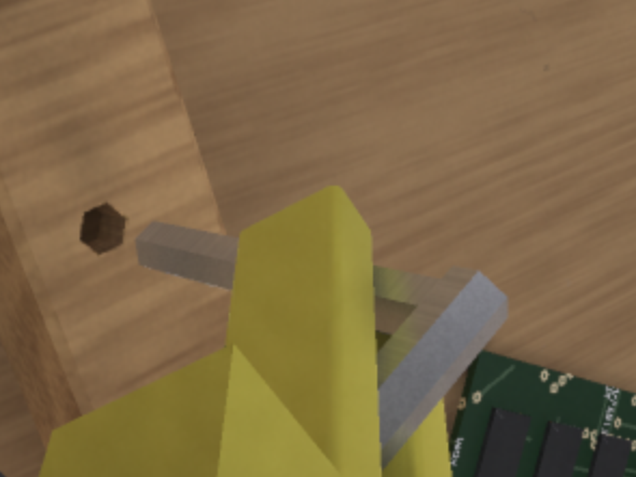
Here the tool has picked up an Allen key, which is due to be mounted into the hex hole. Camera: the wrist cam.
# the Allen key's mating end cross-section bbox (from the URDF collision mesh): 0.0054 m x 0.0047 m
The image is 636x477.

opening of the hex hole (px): (104, 229)
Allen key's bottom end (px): (155, 246)
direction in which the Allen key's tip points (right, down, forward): [-0.59, -0.14, 0.80]
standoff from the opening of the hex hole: 9.8 mm
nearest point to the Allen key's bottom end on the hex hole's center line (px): (145, 238)
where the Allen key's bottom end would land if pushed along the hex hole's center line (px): (114, 236)
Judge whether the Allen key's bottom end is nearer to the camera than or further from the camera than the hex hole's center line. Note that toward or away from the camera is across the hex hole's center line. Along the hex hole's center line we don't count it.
further
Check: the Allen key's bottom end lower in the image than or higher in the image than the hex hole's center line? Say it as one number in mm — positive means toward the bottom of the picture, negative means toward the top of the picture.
0.5
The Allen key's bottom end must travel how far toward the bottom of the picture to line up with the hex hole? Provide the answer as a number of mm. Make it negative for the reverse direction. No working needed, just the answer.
-0.5
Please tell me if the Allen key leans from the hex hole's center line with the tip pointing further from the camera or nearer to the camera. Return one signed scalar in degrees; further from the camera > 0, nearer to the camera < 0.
0
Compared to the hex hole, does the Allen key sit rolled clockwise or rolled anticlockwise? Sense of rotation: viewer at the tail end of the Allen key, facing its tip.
anticlockwise
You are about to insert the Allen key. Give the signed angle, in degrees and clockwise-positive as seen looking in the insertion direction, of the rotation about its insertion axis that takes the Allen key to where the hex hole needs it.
+20°
